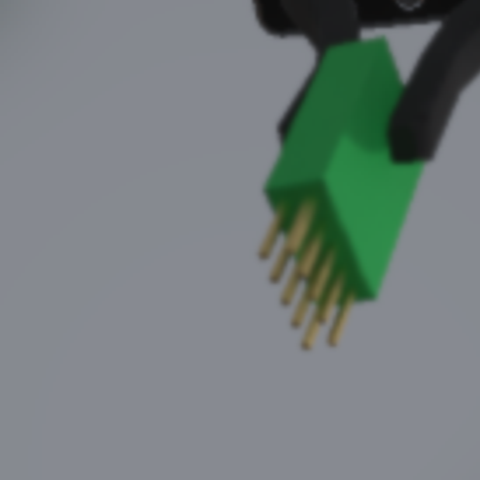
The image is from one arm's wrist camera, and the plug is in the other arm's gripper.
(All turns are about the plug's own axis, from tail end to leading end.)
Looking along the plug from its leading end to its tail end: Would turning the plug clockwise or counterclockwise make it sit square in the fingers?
Clockwise

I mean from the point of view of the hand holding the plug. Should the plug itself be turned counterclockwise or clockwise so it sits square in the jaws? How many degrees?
Counterclockwise, 9°

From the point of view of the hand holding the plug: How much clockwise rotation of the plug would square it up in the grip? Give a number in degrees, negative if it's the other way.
-9

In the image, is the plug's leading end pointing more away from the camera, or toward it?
Toward
